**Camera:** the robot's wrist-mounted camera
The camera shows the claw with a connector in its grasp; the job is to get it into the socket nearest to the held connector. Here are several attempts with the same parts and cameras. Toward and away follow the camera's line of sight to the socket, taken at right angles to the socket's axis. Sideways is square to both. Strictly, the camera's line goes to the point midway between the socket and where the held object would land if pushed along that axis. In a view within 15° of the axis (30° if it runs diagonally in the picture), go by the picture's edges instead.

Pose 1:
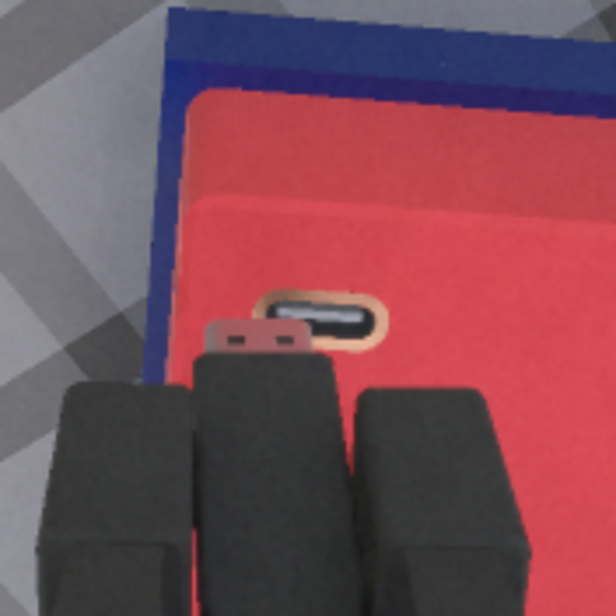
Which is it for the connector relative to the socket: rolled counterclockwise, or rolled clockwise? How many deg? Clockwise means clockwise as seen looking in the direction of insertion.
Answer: counterclockwise, 4°
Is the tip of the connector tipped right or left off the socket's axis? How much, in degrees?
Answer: left, 1°
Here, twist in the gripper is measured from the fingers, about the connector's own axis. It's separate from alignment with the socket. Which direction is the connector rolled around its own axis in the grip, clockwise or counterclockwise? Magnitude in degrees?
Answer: 0°
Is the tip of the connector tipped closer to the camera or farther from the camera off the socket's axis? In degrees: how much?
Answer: closer, 5°
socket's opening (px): (320, 319)
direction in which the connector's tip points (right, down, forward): [-0.03, -0.58, 0.82]

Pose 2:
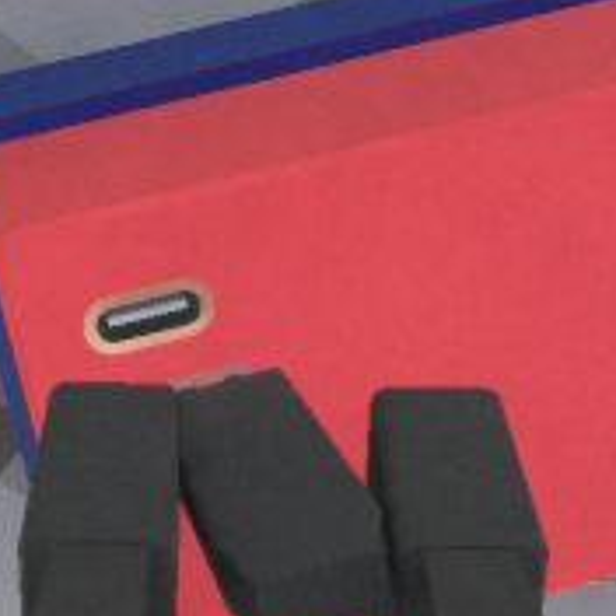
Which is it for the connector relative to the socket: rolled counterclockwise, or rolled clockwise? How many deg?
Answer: counterclockwise, 1°
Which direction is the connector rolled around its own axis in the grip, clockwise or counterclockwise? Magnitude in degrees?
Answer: counterclockwise, 13°
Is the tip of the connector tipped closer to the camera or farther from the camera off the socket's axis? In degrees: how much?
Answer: farther, 5°
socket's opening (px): (149, 316)
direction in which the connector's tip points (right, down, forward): [-0.18, -0.34, 0.92]

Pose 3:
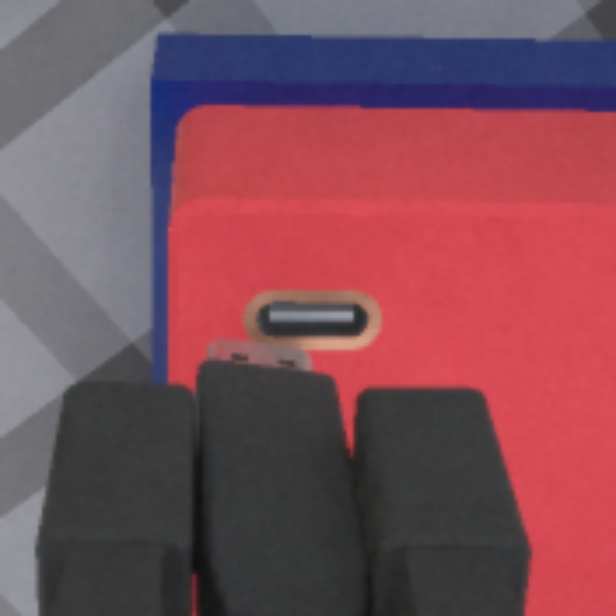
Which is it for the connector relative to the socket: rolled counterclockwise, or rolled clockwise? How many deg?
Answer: clockwise, 8°
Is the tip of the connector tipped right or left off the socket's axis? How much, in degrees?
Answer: left, 2°
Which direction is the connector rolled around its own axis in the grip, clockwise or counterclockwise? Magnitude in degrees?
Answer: clockwise, 8°
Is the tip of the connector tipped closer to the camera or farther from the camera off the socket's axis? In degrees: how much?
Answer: 0°
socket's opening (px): (312, 319)
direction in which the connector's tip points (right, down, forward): [-0.03, -0.47, 0.88]

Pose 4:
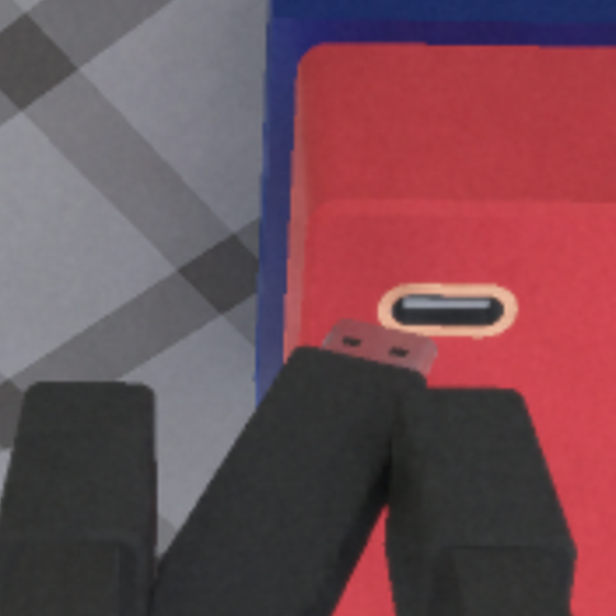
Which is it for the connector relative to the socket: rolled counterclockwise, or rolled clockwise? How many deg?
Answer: 0°
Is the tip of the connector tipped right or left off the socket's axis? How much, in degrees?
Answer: right, 19°
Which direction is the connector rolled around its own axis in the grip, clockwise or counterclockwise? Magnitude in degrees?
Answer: clockwise, 1°
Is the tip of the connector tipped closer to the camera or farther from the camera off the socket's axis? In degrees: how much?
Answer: farther, 9°
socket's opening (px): (447, 310)
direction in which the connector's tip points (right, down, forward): [0.35, -0.54, 0.76]

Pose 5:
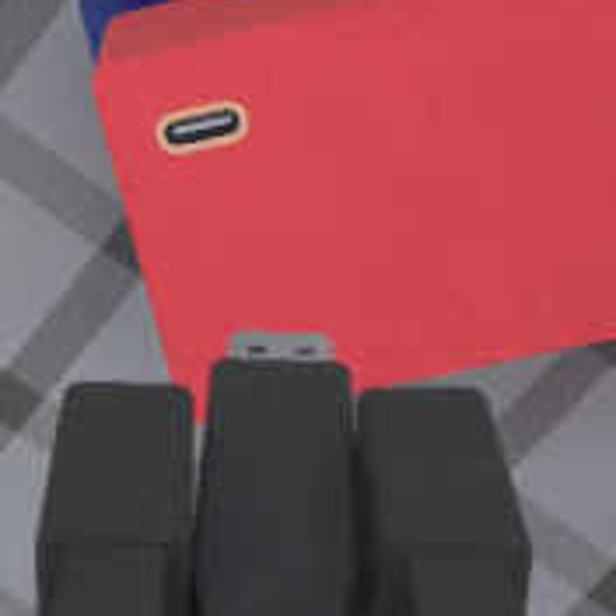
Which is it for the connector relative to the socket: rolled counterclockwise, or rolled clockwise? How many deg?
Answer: clockwise, 14°
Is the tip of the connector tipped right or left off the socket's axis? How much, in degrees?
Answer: right, 2°
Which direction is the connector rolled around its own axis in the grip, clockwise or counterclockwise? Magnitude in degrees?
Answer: 0°
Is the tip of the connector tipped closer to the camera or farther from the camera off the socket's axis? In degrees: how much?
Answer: closer, 5°
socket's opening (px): (202, 127)
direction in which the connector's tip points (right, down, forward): [0.04, -0.52, 0.85]

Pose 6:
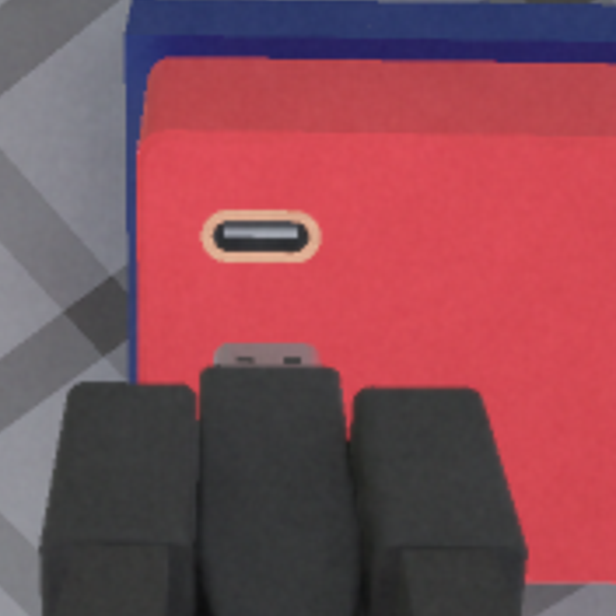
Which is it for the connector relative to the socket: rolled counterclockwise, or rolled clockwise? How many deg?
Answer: 0°
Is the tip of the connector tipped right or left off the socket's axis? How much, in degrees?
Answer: 0°
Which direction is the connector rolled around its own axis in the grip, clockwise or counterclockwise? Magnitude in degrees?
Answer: 0°
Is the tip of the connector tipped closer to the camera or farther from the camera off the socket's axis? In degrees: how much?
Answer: 0°
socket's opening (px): (260, 236)
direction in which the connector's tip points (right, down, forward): [0.00, -0.47, 0.88]

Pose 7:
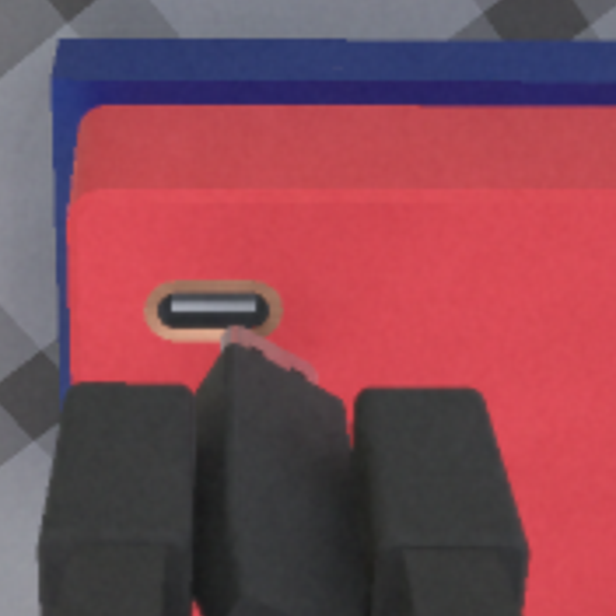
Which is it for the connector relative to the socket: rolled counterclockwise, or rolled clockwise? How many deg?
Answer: clockwise, 30°
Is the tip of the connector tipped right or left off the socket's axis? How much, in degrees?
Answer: right, 3°
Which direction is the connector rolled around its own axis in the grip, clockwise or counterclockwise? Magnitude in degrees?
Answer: clockwise, 30°
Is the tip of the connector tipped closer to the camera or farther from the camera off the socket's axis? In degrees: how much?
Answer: closer, 1°
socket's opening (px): (213, 310)
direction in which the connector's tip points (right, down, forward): [0.00, -0.47, 0.88]

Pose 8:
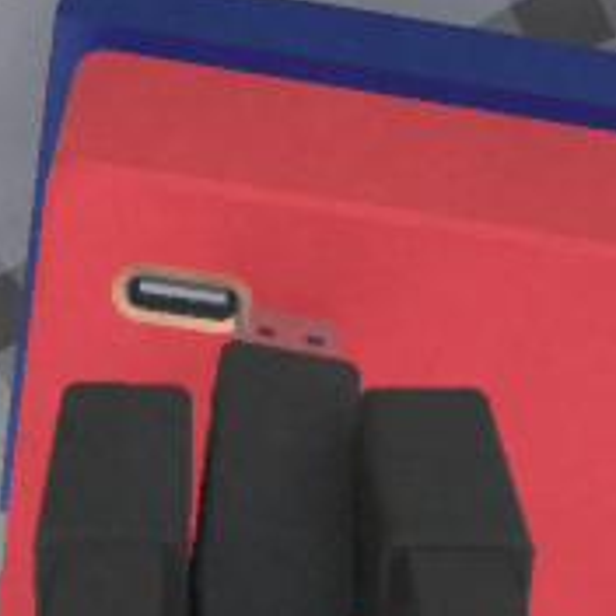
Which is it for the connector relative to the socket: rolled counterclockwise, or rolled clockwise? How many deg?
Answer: clockwise, 1°
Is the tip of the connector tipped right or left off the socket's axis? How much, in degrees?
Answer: right, 3°
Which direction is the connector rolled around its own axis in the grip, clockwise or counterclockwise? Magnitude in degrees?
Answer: clockwise, 9°
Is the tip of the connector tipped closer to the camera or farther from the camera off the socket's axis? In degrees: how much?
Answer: closer, 5°
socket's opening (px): (182, 297)
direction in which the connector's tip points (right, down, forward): [0.06, -0.60, 0.79]
